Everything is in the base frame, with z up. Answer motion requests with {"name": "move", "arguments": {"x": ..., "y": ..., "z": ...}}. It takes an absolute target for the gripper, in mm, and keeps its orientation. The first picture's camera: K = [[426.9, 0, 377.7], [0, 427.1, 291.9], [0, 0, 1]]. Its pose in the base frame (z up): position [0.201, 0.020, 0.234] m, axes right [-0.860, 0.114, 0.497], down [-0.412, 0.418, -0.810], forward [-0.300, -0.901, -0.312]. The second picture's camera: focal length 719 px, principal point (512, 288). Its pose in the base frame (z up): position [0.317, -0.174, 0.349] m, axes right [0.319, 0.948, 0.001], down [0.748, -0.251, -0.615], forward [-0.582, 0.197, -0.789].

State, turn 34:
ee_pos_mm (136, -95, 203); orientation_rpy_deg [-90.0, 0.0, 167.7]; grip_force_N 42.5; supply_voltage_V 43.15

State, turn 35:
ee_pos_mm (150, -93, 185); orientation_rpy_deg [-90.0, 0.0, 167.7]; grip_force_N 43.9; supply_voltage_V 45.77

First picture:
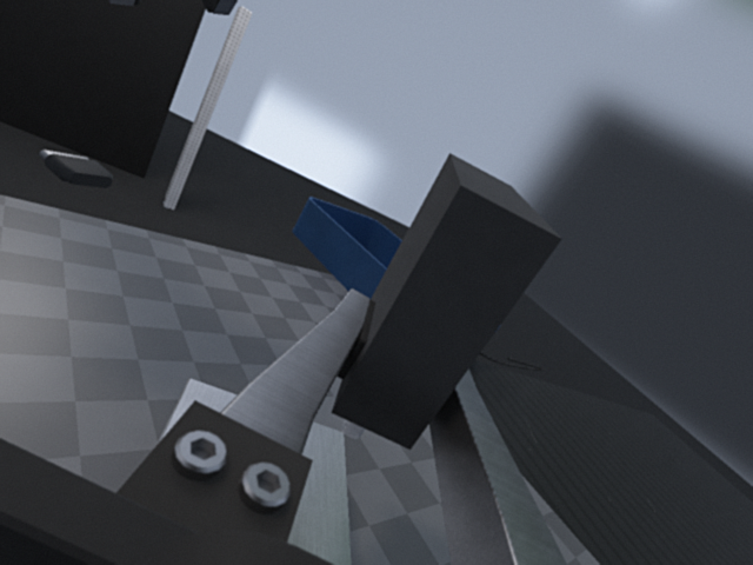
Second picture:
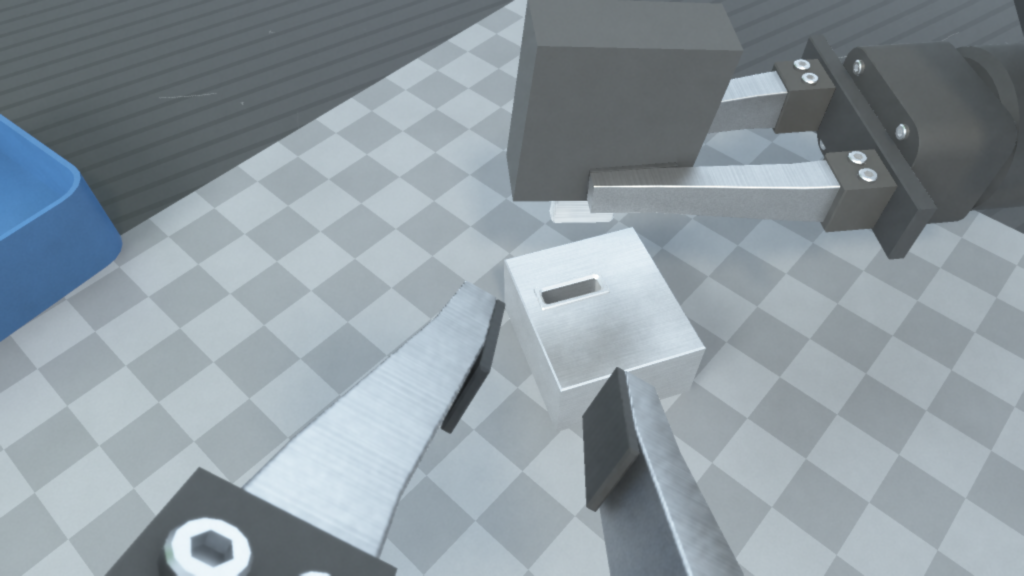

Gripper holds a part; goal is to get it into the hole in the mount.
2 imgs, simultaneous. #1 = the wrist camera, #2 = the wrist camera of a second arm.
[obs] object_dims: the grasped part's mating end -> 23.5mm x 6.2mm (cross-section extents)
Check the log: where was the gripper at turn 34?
(136, -95, 203)
